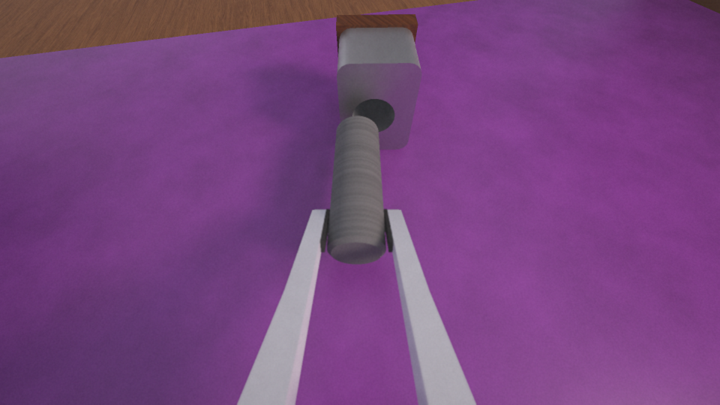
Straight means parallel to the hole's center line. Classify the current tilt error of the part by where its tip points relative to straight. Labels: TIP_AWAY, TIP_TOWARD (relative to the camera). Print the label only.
TIP_AWAY
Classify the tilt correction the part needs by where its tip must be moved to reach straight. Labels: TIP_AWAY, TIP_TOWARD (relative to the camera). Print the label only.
TIP_TOWARD
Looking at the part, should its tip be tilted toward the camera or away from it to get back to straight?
toward
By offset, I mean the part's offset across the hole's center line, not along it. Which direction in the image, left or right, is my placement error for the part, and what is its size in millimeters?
Left, 11.2 mm
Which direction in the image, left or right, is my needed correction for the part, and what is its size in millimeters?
Right, 11.2 mm
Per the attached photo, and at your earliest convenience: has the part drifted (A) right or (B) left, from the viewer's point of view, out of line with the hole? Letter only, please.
B
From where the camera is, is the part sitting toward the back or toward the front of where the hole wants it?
back
